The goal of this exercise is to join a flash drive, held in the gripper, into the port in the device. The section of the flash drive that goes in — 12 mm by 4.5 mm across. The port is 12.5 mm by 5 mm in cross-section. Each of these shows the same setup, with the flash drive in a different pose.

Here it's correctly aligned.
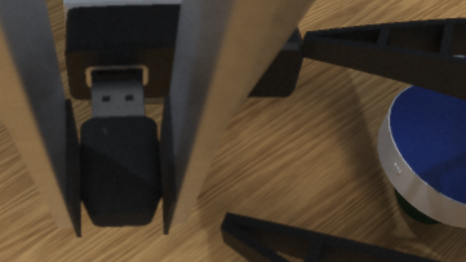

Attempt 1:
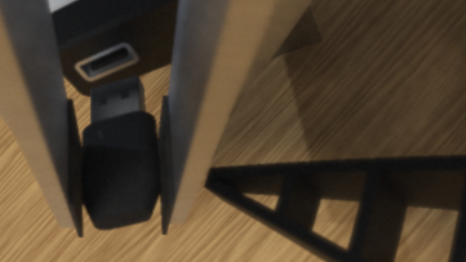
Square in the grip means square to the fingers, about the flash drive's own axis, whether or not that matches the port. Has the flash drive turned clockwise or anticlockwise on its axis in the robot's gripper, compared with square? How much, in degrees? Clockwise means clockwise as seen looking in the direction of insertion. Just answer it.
20.2° anticlockwise
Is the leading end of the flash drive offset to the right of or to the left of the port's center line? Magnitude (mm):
2 mm right
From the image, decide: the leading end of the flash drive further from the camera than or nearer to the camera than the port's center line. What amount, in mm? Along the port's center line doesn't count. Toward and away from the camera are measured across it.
4 mm further
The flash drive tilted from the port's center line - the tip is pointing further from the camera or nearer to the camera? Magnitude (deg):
0.0°
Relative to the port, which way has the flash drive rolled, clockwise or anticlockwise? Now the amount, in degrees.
8.5° clockwise
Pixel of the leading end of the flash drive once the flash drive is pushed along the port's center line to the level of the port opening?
(116, 73)

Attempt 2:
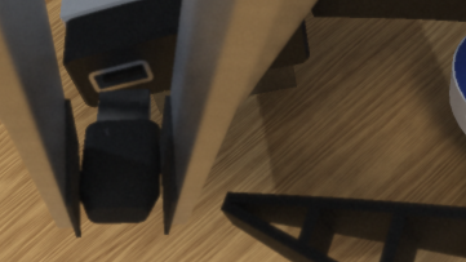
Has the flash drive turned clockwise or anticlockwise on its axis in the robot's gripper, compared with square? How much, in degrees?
4.4° anticlockwise
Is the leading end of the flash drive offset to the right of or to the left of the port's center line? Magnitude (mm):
1 mm right
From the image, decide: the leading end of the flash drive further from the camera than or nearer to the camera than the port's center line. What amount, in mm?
3 mm further
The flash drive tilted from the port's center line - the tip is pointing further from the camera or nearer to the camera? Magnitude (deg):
4.7° further
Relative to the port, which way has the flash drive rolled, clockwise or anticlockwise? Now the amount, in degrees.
13.1° clockwise
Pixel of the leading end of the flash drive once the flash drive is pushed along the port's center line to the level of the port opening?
(125, 87)

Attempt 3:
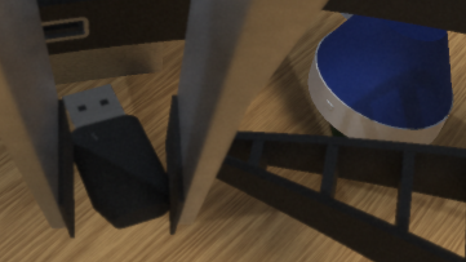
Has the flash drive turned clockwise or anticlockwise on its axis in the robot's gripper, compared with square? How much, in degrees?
0.5° anticlockwise
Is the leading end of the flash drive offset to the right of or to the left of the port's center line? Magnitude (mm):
3 mm right
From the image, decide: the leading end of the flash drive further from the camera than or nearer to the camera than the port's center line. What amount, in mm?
0 mm
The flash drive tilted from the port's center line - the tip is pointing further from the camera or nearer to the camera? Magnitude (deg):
1.1° further
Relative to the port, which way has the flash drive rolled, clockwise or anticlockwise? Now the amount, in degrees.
0.7° anticlockwise
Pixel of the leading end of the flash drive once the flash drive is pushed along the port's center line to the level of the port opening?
(73, 29)

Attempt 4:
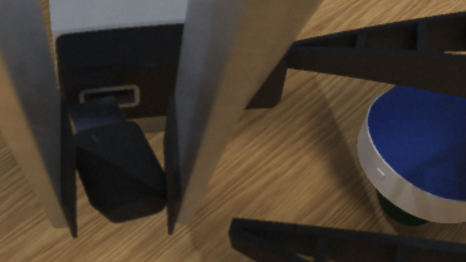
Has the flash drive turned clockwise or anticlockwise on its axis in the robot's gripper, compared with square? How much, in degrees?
1.7° anticlockwise
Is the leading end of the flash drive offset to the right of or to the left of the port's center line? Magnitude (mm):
5 mm left
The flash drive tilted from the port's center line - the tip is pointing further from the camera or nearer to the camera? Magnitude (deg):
7.4° further
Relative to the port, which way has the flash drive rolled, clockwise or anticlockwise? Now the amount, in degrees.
0.0°
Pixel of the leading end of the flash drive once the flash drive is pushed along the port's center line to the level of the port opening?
(89, 101)

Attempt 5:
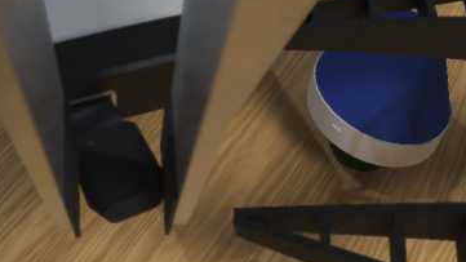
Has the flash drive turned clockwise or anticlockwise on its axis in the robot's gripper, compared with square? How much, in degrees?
13.8° anticlockwise
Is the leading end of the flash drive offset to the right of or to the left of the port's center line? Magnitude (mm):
0 mm
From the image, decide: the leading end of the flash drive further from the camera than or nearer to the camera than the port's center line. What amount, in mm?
0 mm
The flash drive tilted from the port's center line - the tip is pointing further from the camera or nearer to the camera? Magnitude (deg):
16.0° further
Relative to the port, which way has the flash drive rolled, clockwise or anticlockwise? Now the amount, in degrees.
9.2° anticlockwise
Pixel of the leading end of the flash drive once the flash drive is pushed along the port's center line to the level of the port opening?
(87, 107)

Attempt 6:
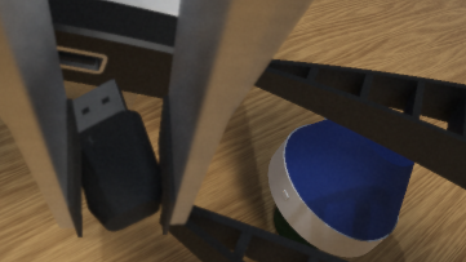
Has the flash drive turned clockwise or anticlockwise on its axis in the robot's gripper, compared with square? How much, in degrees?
24.4° anticlockwise
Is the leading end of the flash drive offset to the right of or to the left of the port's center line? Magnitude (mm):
4 mm right
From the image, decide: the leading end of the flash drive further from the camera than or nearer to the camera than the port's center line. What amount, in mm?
3 mm nearer
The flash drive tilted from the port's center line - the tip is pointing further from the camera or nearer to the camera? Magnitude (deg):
4.2° further
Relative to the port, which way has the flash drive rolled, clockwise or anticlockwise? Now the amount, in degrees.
42.3° anticlockwise
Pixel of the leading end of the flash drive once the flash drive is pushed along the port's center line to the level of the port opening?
(94, 50)

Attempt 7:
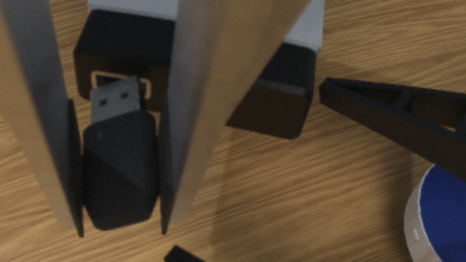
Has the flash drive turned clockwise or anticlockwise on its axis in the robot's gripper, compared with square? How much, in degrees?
22.9° anticlockwise
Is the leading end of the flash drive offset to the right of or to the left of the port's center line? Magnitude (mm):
1 mm left
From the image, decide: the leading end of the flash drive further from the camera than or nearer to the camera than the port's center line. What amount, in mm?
2 mm nearer
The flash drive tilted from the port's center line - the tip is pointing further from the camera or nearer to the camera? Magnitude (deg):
6.1° further
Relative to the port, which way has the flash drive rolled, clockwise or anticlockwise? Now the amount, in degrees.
22.9° anticlockwise
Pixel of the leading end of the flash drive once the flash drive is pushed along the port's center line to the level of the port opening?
(120, 78)
